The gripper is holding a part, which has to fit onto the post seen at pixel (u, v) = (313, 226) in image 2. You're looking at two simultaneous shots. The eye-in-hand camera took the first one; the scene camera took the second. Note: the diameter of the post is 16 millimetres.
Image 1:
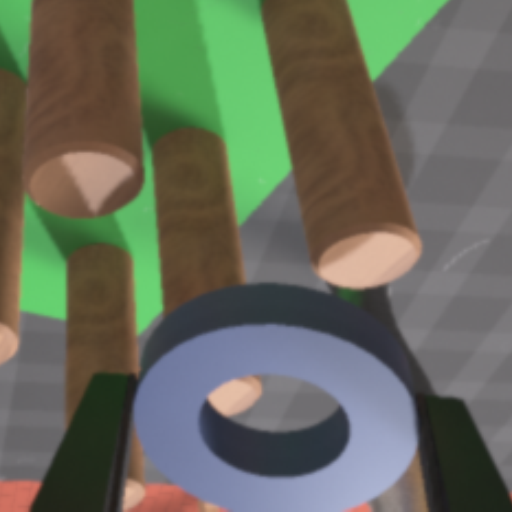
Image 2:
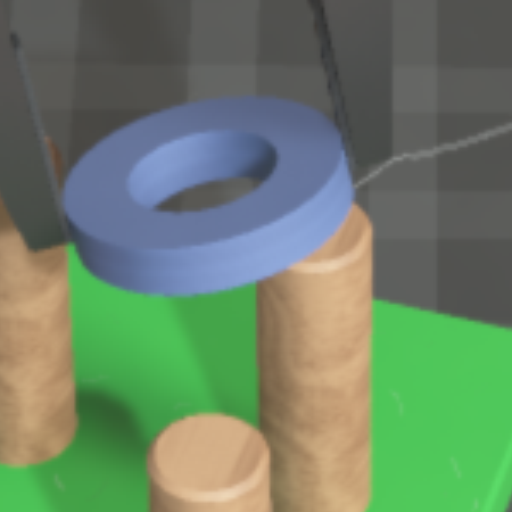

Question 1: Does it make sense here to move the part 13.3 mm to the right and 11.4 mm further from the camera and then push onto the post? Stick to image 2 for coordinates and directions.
Not yet. Swing the part's rear end 11° to the right and 13° nearer to the camera, pivoting on its leading end. Then make that move, and guide it straight on.
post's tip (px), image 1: [367, 261]
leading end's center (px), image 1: [273, 382]
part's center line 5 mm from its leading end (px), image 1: [273, 412]
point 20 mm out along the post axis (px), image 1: [401, 396]
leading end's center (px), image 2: [214, 218]
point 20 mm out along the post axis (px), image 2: [312, 118]
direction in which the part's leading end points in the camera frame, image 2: [0.17, 0.83, 0.53]
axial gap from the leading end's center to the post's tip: 12.6 mm
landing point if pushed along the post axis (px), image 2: [216, 286]
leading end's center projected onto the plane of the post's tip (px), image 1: [260, 300]
